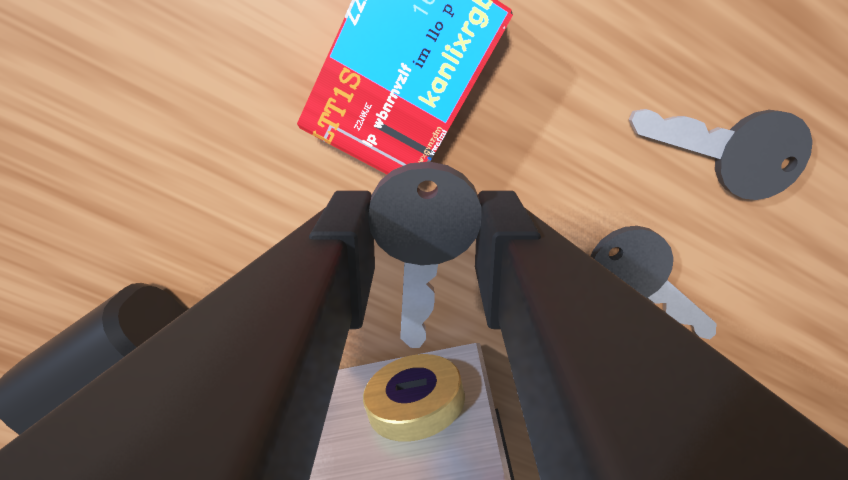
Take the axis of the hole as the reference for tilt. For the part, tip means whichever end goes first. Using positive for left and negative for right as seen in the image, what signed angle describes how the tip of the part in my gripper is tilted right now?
13°
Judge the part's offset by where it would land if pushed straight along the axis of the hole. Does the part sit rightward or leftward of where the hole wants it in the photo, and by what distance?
Rightward, 3.5 mm
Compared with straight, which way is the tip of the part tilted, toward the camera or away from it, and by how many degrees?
Away from the camera, 15°
